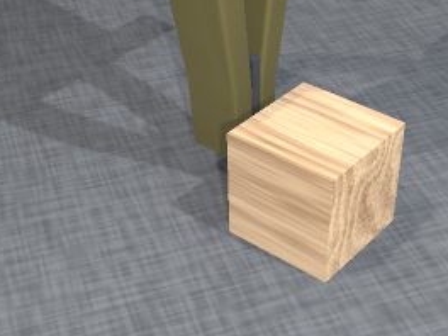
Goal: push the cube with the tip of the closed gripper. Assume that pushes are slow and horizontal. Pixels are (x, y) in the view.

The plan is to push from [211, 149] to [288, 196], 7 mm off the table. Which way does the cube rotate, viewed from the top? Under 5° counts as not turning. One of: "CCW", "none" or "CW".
none

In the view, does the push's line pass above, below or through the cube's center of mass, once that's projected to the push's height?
Through it

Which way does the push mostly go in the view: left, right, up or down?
right
